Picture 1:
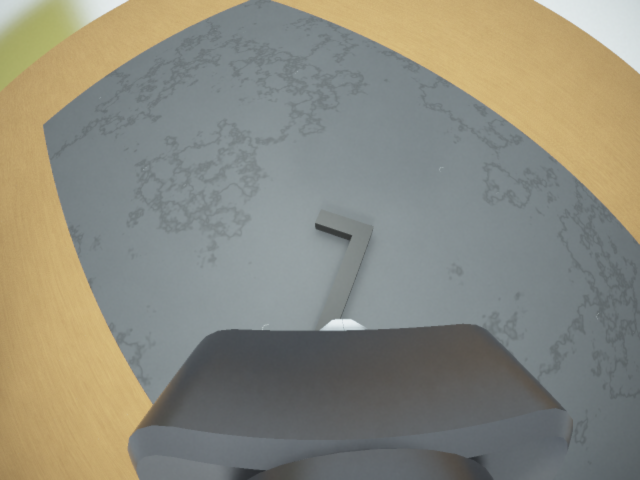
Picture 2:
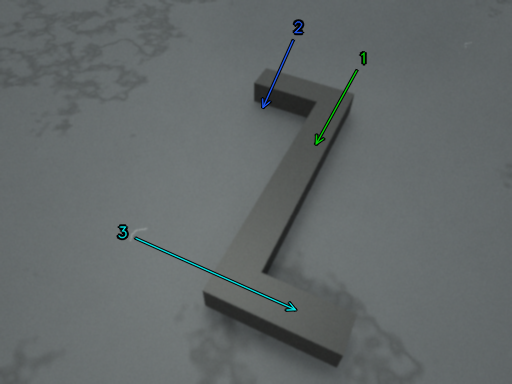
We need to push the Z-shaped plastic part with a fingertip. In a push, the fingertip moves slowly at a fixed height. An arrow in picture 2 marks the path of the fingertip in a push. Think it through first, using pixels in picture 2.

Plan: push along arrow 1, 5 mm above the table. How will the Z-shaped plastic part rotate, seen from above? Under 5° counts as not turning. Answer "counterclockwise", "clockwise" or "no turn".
Center of mass: (292, 181)
Path: (356, 70) to (316, 143)
Looking along the push, its line passes 1 mm left of the center of mass.
That leaves almost no lever to turn it.
Answer: no turn
